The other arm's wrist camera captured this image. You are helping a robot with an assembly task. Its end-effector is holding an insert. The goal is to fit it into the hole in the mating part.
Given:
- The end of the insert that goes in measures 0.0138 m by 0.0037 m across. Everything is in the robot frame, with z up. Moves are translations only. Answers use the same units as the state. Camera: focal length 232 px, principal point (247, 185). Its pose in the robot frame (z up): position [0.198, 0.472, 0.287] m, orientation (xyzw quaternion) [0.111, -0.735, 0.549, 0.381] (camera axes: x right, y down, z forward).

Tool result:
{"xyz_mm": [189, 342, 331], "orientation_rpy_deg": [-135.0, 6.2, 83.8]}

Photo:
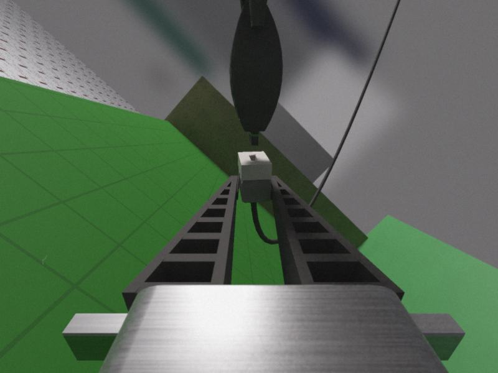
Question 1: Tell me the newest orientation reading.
[-135.0, 6.2, 83.8]
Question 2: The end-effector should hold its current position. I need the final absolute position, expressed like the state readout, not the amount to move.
[189, 342, 331]
